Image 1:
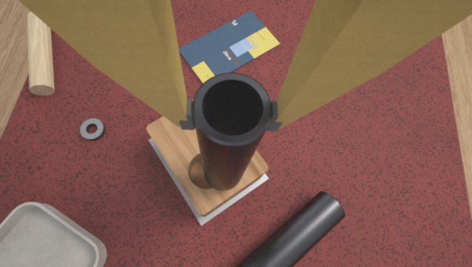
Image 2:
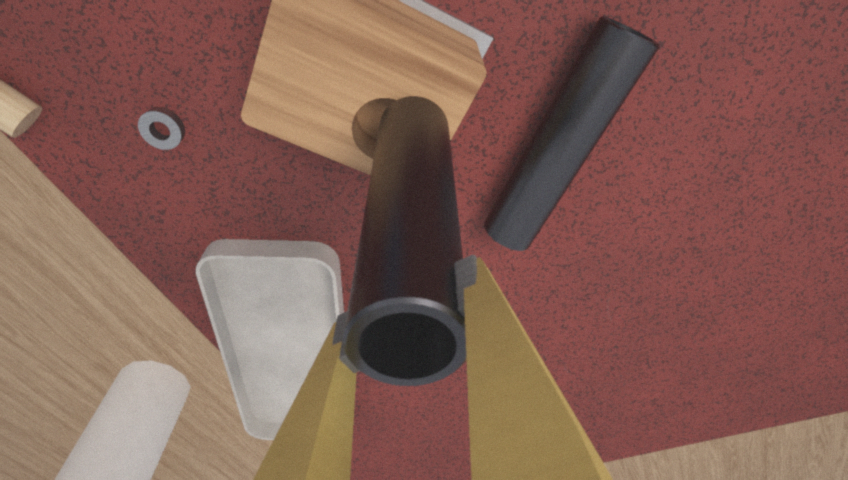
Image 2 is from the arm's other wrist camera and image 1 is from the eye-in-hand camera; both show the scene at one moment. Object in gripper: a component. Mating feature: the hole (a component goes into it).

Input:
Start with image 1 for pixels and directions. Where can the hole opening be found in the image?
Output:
[207, 170]
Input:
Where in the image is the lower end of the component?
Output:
[223, 171]
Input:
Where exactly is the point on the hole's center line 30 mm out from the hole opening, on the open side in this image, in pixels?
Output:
[205, 162]
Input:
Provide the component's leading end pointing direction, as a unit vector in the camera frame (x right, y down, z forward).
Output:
[-0.07, 0.33, 0.94]
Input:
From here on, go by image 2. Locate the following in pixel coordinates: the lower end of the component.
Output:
[413, 130]
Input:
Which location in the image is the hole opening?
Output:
[385, 131]
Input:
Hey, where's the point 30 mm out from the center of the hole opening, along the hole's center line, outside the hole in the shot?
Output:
[382, 159]
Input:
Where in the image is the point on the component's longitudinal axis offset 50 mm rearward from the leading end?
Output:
[412, 182]
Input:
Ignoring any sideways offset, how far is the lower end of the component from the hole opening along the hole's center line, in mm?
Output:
9.1 mm
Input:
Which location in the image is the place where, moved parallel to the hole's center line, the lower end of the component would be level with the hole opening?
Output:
[414, 122]
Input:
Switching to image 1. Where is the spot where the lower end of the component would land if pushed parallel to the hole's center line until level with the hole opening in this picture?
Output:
[222, 173]
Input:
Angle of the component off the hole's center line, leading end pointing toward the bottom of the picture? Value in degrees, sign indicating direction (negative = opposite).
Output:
0
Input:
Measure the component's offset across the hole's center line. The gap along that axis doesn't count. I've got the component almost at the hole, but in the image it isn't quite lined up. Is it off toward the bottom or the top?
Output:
bottom
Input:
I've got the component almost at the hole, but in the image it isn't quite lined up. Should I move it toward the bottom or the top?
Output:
top
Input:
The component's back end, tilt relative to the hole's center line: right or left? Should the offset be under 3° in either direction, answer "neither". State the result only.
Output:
neither
